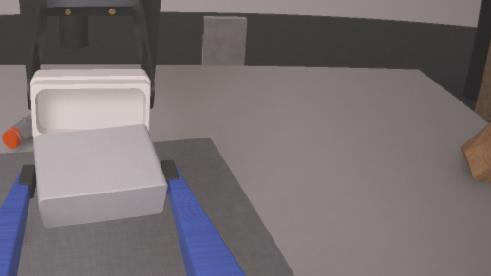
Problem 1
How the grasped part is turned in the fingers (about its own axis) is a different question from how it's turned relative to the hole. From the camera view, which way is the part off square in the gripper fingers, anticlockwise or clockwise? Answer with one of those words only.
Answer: clockwise
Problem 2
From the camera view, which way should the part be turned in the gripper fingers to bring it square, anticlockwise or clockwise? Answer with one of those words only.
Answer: anticlockwise
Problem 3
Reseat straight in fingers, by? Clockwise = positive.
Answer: -2°
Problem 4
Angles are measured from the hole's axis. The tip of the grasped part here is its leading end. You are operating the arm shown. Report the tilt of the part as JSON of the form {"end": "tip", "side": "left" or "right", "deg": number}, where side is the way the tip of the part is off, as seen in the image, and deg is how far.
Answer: {"end": "tip", "side": "left", "deg": 8}
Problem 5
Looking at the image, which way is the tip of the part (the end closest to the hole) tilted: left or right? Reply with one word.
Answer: left
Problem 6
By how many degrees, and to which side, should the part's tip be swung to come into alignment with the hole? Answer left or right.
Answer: 8 degrees, right
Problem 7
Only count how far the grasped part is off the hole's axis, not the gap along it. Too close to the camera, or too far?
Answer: Too far.
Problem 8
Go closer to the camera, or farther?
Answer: Closer.
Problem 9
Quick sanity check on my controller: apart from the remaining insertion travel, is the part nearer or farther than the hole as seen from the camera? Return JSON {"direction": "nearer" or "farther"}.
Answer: {"direction": "farther"}
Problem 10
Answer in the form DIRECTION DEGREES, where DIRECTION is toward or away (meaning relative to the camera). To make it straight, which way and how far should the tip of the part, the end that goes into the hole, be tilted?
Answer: away 22
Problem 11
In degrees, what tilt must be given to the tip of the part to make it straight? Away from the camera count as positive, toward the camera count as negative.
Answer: +22°
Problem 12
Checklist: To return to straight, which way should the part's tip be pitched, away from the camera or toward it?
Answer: The tip should be pitched 22° away from the camera.
